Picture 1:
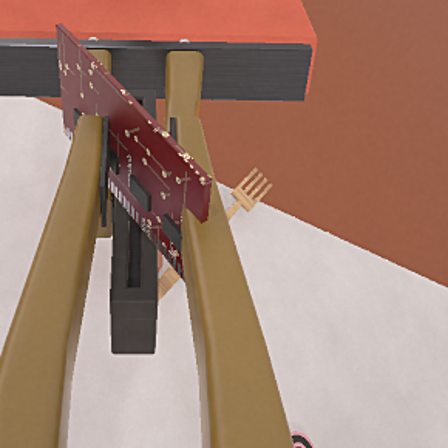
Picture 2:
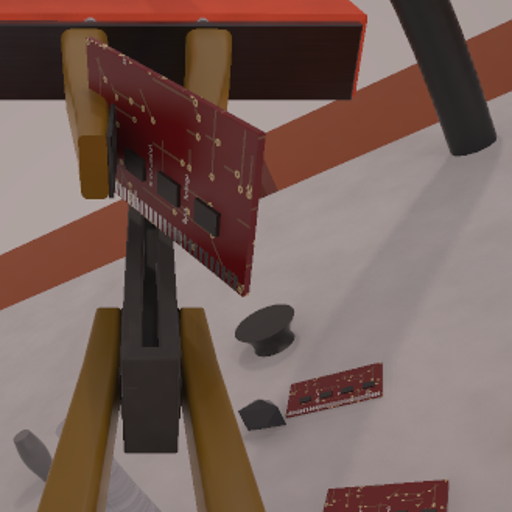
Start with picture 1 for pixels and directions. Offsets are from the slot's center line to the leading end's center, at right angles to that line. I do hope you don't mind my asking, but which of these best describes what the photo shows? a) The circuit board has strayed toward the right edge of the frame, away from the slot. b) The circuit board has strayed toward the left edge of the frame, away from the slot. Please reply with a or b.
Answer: b

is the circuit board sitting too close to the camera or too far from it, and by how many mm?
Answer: too close to the camera, 9.7 mm

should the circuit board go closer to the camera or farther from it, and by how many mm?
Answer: farther from the camera, 9.7 mm

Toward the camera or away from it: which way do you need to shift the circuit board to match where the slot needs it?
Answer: Away

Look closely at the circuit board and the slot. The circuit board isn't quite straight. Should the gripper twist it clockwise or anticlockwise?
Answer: clockwise

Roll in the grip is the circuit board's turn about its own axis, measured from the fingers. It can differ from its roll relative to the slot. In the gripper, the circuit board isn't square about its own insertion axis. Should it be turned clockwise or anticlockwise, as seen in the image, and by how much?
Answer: clockwise, 32°

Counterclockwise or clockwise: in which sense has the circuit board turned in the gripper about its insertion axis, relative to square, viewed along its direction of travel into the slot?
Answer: Counterclockwise

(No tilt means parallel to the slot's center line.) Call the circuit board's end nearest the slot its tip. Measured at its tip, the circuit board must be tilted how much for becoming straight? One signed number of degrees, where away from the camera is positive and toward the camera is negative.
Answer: +4°

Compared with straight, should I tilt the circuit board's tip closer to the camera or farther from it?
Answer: Farther from the camera.
